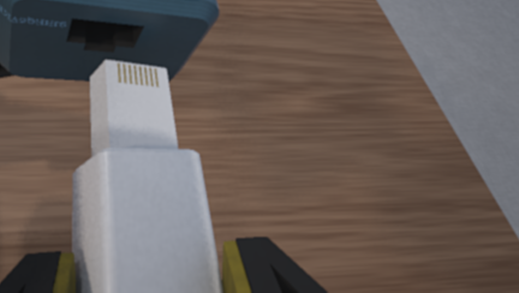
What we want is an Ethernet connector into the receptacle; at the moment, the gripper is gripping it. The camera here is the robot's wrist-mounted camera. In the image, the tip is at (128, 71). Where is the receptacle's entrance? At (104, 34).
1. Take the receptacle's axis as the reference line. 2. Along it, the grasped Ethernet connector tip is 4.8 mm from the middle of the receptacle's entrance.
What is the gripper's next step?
Tilt the Ethernet connector's tail end 2° to the left, pivoting on its tip. Roll it 12° anticlockwise, as seen from its tail end. Shift the Ethernet connector 3.9 mm to the left and 5.0 mm toward the viewer. Then push it straight in.
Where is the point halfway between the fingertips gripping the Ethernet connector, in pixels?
(150, 289)
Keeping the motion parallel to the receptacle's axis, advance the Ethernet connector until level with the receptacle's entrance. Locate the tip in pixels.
(127, 48)
